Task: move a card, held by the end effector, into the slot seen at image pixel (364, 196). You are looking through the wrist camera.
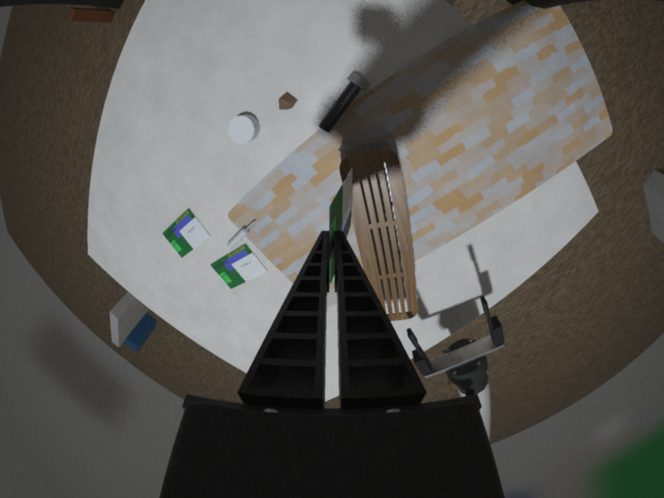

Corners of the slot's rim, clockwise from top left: (356, 167), (358, 167), (371, 223), (368, 224)
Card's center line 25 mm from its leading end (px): (346, 209)
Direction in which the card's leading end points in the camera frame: [0.21, -0.52, 0.83]
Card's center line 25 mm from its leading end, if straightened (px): (348, 209)

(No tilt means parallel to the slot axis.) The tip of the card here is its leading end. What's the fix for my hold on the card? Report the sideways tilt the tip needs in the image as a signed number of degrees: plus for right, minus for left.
-4°

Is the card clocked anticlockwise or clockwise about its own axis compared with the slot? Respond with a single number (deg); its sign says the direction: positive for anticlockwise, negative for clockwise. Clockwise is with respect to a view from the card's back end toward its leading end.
-15

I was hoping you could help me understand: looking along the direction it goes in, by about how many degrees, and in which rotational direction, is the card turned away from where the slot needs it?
15° clockwise
